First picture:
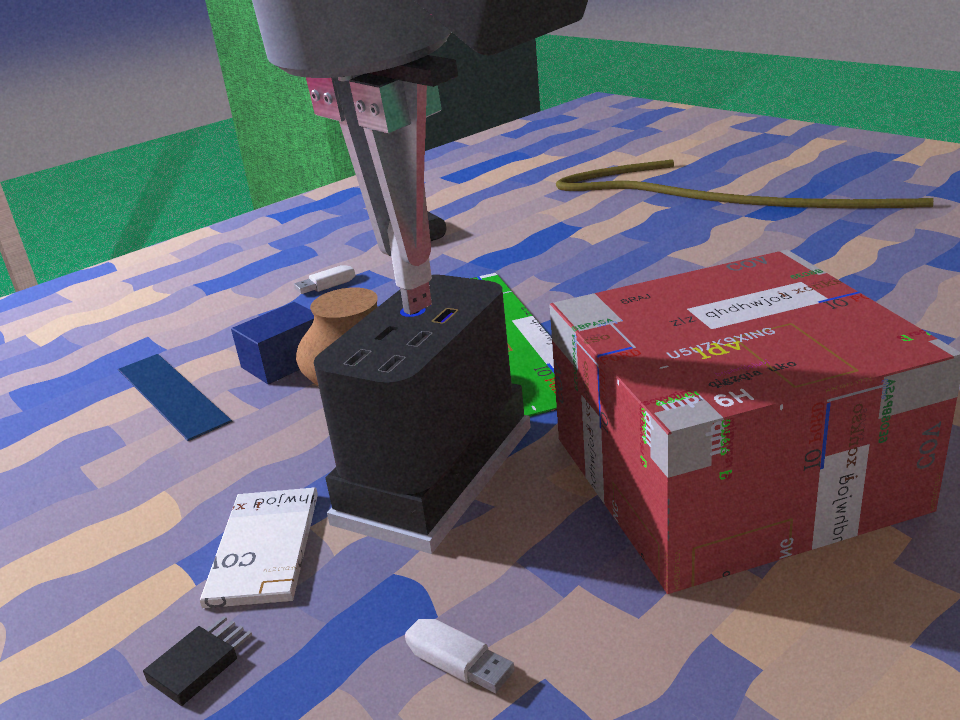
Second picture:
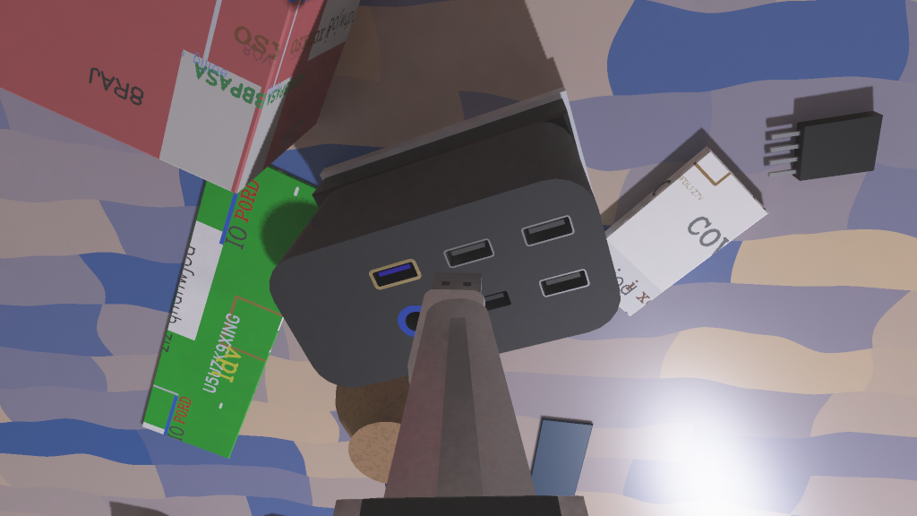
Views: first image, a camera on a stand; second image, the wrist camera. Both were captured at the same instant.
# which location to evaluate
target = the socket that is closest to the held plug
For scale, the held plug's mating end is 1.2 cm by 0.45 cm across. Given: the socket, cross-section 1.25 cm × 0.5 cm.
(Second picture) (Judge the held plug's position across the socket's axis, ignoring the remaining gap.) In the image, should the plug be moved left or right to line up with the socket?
Right
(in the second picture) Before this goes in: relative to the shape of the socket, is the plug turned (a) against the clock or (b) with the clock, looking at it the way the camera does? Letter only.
b
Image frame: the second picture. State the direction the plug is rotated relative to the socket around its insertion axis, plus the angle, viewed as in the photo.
clockwise, 19.2°
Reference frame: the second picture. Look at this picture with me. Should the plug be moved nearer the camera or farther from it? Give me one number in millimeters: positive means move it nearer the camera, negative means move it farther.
+0.9 mm
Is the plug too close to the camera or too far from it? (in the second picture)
Too far
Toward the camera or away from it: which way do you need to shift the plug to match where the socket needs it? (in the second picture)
Toward
